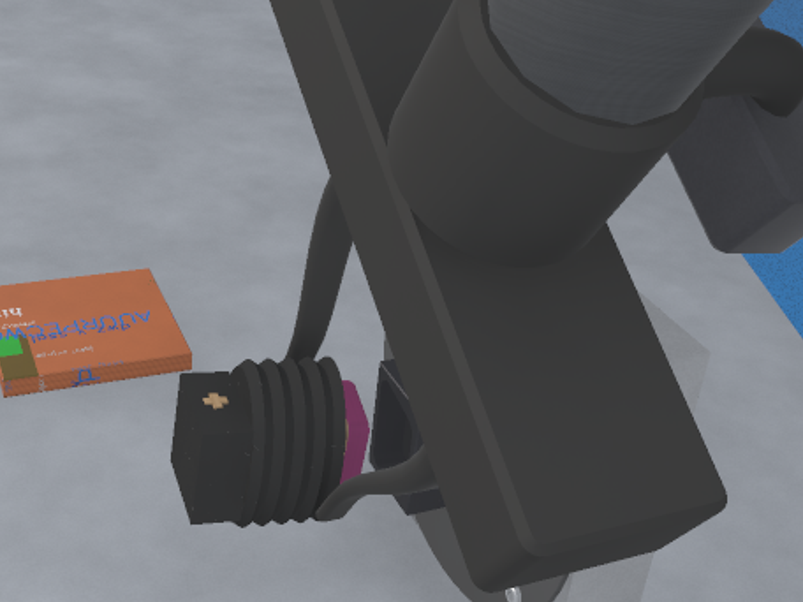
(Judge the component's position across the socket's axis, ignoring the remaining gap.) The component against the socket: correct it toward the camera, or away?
away

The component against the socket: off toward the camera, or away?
toward the camera

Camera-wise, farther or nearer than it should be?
Nearer

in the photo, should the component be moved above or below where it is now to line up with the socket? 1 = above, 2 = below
2

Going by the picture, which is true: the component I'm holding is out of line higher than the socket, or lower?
higher

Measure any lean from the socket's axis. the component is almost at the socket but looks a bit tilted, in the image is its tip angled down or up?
its tip is angled down.

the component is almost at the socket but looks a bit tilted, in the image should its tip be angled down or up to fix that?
its tip should be angled up.
